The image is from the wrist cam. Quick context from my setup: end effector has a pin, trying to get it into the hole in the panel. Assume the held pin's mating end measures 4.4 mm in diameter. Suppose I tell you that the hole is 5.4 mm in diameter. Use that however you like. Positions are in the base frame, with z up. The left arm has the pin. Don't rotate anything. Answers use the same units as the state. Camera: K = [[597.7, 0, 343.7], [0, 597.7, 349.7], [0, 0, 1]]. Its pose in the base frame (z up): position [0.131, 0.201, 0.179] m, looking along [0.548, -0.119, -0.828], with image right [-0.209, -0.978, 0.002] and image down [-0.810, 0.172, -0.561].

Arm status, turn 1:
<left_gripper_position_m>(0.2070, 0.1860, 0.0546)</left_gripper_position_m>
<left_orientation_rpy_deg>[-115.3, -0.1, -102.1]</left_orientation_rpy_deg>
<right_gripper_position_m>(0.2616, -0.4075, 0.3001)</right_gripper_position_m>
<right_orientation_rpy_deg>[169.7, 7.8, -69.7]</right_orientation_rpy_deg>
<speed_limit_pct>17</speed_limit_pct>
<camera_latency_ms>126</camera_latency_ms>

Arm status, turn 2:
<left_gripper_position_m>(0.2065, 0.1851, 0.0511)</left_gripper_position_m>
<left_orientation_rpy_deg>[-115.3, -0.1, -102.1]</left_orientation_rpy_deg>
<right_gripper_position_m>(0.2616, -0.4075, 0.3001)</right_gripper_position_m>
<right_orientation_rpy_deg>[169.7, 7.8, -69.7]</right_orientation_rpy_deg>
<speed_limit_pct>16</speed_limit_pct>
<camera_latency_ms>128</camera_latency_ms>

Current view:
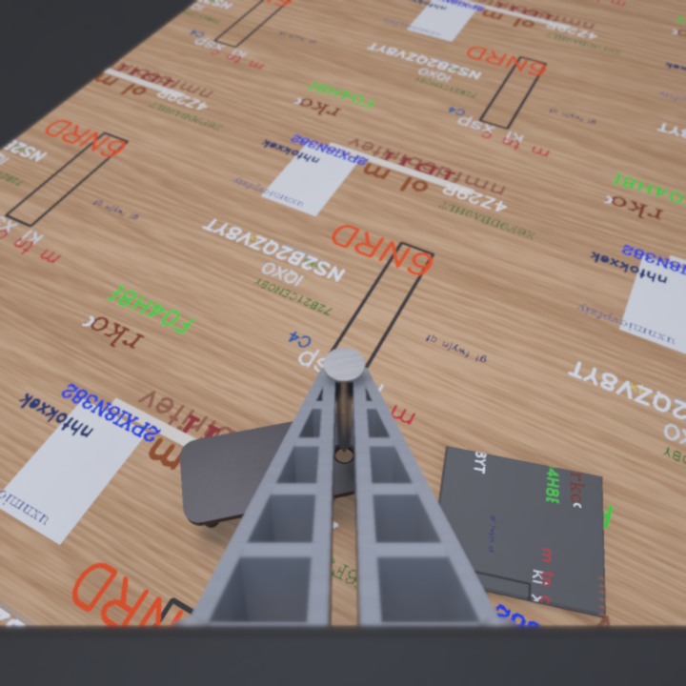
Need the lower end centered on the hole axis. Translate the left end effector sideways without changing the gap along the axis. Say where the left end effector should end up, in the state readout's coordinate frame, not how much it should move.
(0.2084, 0.1847, 0.0511)
